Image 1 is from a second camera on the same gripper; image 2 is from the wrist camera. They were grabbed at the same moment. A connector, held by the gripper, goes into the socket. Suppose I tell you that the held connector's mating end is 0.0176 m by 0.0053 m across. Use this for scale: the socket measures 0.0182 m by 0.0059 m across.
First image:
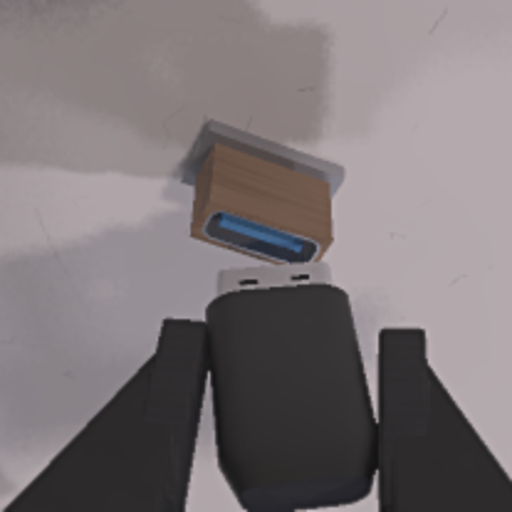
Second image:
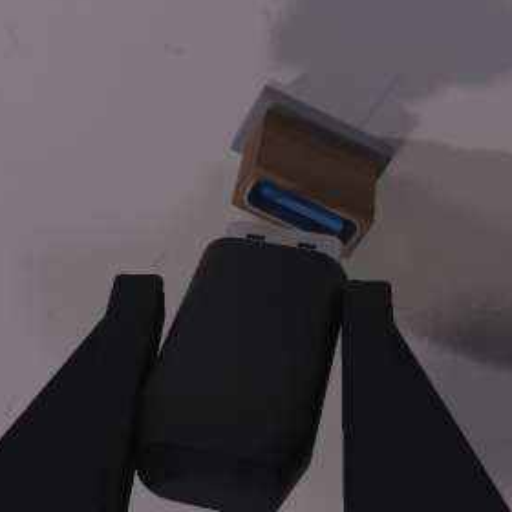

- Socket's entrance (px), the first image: (261, 239)
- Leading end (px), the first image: (272, 275)
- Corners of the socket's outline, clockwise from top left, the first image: (215, 209), (320, 244), (305, 267), (201, 233)
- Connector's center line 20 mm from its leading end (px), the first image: (288, 380)
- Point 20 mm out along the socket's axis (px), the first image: (259, 334)
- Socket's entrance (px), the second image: (302, 213)
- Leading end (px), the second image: (285, 241)
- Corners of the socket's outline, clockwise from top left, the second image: (258, 176), (361, 225), (344, 249), (243, 201)
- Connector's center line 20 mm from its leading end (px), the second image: (251, 346)
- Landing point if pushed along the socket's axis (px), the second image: (291, 207)
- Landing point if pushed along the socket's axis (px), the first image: (272, 243)
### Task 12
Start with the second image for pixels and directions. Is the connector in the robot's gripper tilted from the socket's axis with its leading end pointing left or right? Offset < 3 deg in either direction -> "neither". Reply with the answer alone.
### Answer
Right
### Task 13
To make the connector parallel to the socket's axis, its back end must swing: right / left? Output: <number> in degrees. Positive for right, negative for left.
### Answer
6
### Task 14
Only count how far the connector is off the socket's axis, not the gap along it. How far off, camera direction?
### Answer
1 mm too close to the camera.
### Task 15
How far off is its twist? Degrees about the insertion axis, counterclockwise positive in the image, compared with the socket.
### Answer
+26
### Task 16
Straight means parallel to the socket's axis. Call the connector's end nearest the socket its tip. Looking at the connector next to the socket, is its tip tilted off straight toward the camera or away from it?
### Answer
Its tip is tilted off away from the camera.
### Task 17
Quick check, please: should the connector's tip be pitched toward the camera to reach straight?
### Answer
Yes
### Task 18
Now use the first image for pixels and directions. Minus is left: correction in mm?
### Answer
-2 mm
